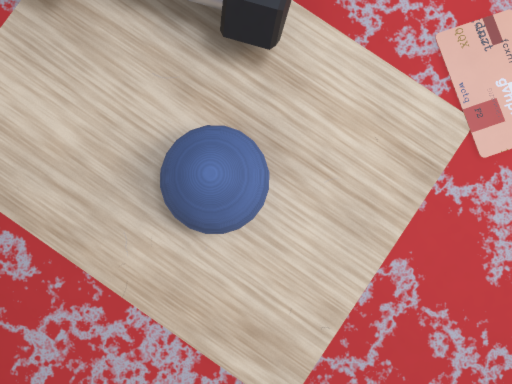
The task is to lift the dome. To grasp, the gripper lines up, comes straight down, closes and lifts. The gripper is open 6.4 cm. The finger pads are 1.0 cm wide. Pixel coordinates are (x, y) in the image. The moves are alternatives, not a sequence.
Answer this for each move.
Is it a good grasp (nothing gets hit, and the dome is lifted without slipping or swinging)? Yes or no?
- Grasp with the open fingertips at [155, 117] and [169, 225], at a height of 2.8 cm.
No
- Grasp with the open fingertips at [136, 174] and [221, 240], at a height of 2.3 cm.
No
